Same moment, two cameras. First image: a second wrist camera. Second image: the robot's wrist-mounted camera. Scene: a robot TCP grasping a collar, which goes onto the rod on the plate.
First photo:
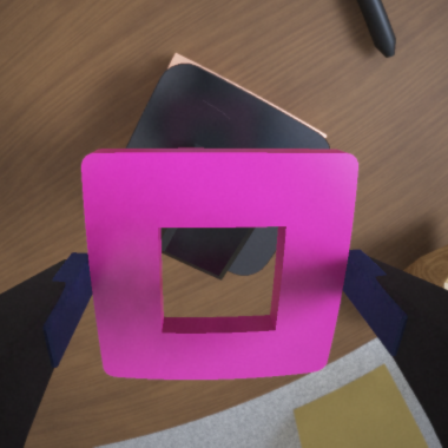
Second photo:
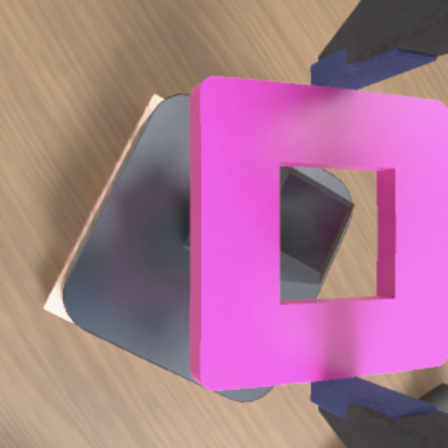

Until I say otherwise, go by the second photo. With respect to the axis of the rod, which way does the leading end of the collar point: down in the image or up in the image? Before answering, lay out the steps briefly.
Leading end at [323, 233]
10 mm back along its center line: [350, 233]
If it were straight, that would be at [347, 231]
The difference has a component of 2.2 px down in the image
At about 5.54 px/mm, that's 2.2 / 5.54 = 0.4 mm
Its rear end leans asin(0.4 / 10) = 2° that way, so its leading end points up in the image
=> Up
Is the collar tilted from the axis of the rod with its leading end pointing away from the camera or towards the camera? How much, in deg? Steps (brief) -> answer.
Leading end at [323, 233]
10 mm back along its center line: [350, 233]
If it were straight, that would be at [347, 231]
The difference has a component of 3.1 px away from the camera
At about 4.82 px/mm, that's 3.1 / 4.82 = 0.6 mm
Its rear end leans asin(0.6 / 10) = 3° that way, so its leading end points towards the camera
=> 3 degrees towards
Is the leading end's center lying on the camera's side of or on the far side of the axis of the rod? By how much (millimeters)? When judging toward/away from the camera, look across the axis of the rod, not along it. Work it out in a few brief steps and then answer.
The second photo: leading end at [323, 233], rod at [305, 222]
The first photo: leading end at [219, 270], rod at [206, 239]
Let g be the gap along the axis, d the offset away from the second photo's camera, and s the offset downward in the second photo
s ≈ 2.6 mm
In the second photo it looks 3.3 mm out along the axis: 0.41 g + 0.91 d - 0.02 s = 3.3
In the first photo it looks 6.9 mm out along the axis: 0.44 g - 0.9 d - 0.06 s = 6.9
Solving: g = 12.3 mm, d = -1.8 mm
=> 1.8 mm to the camera's side
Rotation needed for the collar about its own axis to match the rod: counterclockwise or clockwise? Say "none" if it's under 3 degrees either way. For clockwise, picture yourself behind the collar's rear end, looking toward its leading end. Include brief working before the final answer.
Across its leading end, its midline runs from [320, 94] to [320, 371]
Matched to the rod, that would run from [373, 115] to [263, 361]
So it's rolled about 27° counterclockwise
=> Clockwise
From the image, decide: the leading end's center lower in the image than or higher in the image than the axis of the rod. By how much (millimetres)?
2.6 mm lower
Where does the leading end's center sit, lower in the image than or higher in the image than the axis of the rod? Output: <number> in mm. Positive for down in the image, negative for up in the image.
+2.6
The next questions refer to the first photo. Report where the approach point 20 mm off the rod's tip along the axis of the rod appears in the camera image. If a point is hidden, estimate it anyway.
[207, 282]
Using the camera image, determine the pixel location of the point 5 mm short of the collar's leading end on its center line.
[220, 280]
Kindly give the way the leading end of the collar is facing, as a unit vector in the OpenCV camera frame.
[0.00, -0.18, 0.98]
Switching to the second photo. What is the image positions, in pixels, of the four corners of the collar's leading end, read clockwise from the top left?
[189, 83], [428, 107], [428, 359], [189, 383]
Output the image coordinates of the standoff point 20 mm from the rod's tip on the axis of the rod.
[348, 217]
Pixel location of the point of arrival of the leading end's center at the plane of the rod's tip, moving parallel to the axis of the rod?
[298, 235]
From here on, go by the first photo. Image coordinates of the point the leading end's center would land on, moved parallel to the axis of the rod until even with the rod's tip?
[217, 245]
